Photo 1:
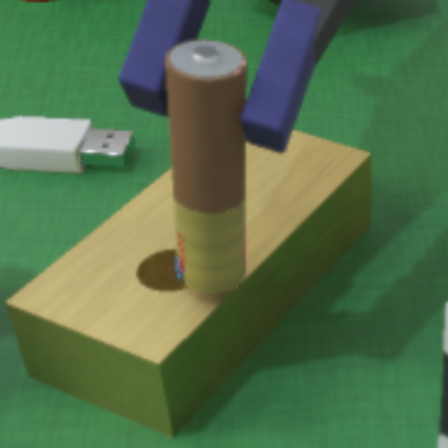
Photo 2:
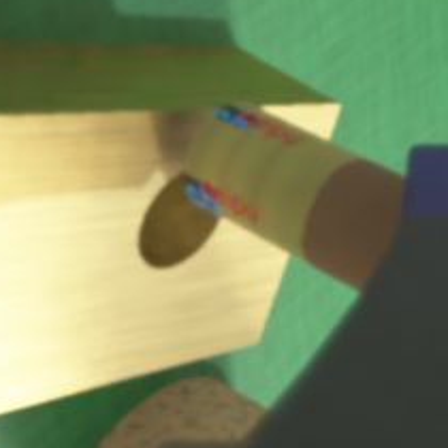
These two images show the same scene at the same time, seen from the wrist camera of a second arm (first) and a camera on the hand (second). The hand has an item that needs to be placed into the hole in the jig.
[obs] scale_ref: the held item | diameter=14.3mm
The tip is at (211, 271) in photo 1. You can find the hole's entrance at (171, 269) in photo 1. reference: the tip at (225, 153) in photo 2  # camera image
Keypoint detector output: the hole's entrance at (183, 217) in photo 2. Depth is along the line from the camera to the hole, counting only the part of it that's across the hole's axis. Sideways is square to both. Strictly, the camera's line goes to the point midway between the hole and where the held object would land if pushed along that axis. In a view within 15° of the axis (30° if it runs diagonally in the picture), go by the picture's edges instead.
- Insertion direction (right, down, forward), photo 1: [-0.01, 0.73, 0.68]
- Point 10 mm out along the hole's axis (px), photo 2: (236, 253)
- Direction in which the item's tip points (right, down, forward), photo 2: [-0.79, -0.30, 0.54]
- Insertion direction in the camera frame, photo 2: [-0.78, -0.38, 0.50]
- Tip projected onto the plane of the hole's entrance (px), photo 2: (207, 142)
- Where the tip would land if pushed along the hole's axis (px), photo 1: (213, 284)
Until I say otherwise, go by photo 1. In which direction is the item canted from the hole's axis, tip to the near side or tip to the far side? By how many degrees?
2.1° to the far side
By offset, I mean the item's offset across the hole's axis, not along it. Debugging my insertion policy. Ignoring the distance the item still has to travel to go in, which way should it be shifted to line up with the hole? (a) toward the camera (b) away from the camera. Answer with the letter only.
b
